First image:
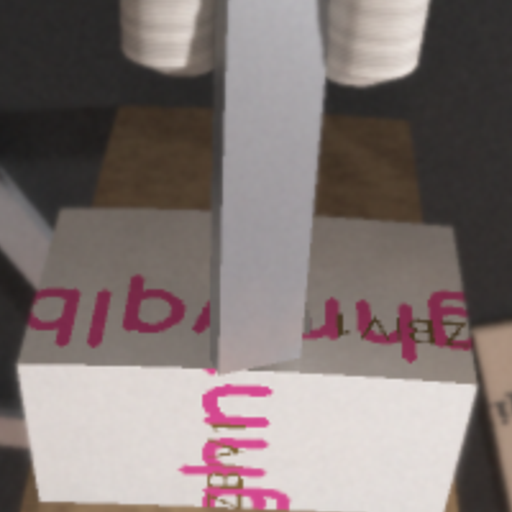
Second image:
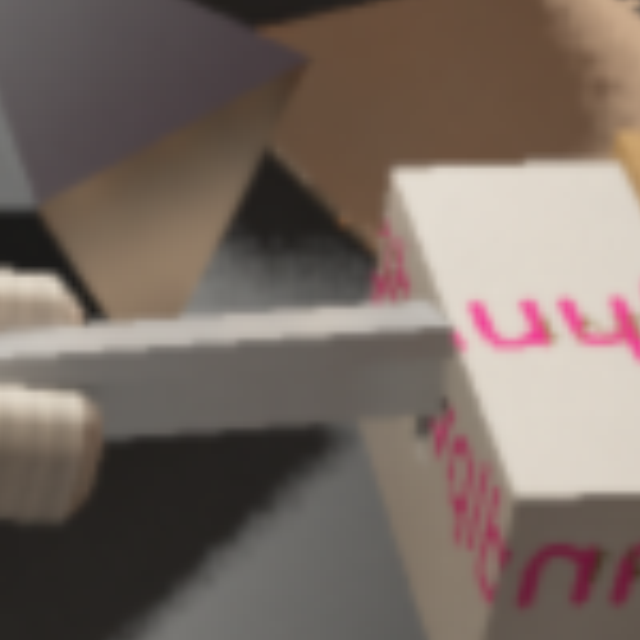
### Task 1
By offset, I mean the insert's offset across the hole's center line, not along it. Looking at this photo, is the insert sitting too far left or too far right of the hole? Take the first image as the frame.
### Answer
It's sitting too far left.

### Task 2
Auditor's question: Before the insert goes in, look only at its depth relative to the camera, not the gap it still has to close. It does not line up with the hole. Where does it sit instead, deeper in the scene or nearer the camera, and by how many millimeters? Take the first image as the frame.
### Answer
Nearer the camera, 6.4 mm

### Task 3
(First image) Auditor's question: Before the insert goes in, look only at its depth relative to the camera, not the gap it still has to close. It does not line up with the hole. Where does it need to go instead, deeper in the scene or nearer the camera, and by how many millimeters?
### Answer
Deeper in the scene, 6.4 mm

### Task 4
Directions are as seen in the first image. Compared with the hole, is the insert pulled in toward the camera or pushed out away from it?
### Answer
Pulled in

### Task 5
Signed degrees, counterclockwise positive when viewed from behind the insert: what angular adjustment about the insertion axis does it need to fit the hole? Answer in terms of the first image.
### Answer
-23

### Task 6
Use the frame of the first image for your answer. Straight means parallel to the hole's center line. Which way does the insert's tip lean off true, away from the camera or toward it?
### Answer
Toward
